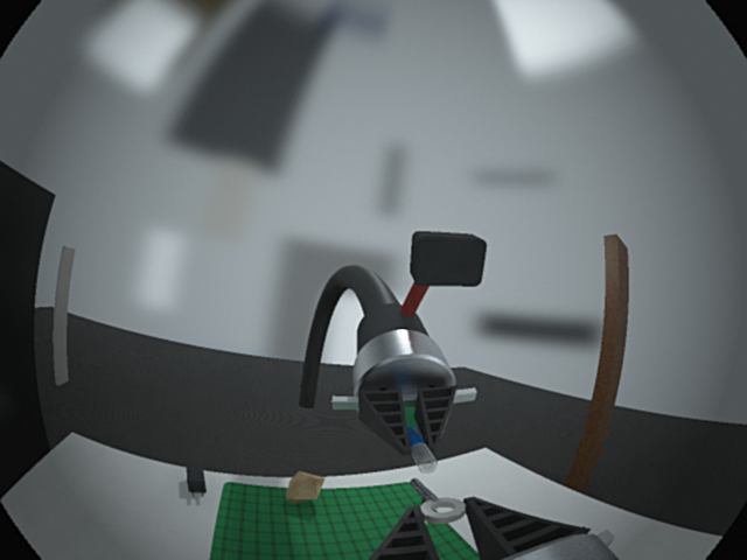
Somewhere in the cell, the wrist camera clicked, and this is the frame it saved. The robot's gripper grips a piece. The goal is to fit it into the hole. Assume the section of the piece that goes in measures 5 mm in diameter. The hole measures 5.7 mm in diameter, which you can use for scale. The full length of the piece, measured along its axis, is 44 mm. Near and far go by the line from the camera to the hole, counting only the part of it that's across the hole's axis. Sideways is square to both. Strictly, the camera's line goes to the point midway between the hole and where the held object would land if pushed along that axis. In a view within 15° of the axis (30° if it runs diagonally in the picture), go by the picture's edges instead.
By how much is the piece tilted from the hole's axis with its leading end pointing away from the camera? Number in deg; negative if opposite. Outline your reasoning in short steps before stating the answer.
Leading end at (414, 481)
30 mm back along its center line: (438, 505)
If it were straight, that would be at (428, 515)
The difference has a component of 4.3 px closer to the camera
At about 1.64 px/mm, that's 4.3 / 1.64 = 2.6 mm
Its back end leans asin(2.6 / 30) = 5° that way, so its leading end points farther from the camera
Answer: 5

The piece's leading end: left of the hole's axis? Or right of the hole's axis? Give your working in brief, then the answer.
Leading end at (414, 481), hole at (428, 466)
Gap along the axis ≈ 3.3 mm
Pushed straight in, it lands at (412, 478)
Its miss has a component of 19.7 px left
Scale that way ≈ 1.95 px/mm
Offset = 19.7 / 1.95 = 10.1 mm
Answer: left

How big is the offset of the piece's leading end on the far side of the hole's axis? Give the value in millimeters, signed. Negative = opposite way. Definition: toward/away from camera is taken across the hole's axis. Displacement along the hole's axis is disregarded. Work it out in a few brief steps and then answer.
Leading end at (414, 481), hole at (428, 466)
Gap along the axis ≈ 3.3 mm
Pushed straight in, it lands at (412, 478)
Its miss has a component of 4.9 px farther from the camera
Scale that way ≈ 1.51 px/mm
Offset = 4.9 / 1.51 = 3.2 mm
Answer: 3.2

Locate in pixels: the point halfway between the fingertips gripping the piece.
(441, 505)

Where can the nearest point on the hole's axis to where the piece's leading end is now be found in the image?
(430, 469)
